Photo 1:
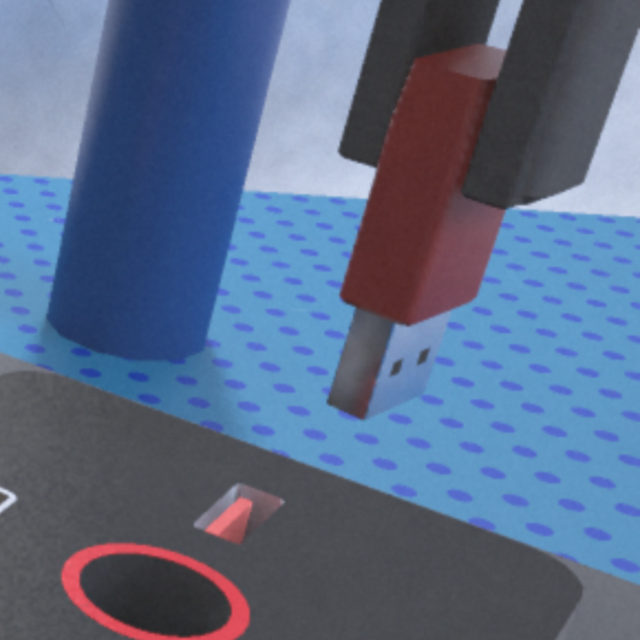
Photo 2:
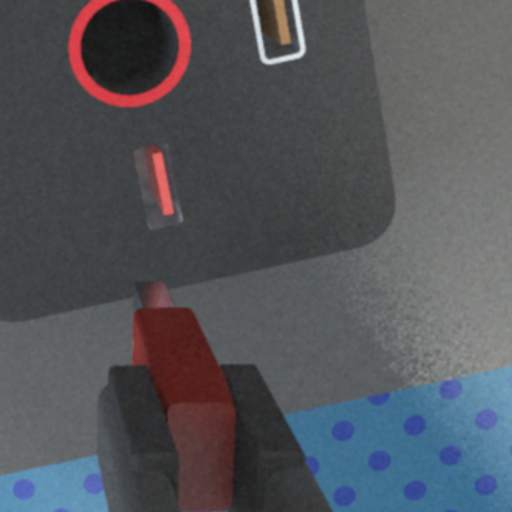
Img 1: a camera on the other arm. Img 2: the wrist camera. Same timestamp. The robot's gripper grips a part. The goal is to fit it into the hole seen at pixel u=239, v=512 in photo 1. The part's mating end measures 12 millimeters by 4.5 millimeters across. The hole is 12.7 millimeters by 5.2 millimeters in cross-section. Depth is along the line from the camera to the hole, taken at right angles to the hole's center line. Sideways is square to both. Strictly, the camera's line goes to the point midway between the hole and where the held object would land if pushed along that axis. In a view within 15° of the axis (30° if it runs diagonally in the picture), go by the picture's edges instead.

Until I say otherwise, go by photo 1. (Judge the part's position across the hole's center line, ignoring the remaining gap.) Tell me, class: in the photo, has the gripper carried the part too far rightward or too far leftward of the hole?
It has carried it too far rightward.
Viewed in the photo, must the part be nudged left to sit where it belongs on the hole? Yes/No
Yes
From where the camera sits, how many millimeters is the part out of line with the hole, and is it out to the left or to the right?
9.7 mm, to the right
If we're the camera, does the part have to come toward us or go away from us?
toward us
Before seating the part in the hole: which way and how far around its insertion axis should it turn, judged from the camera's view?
counterclockwise 12°
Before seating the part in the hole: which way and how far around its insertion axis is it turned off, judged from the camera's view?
clockwise 12°
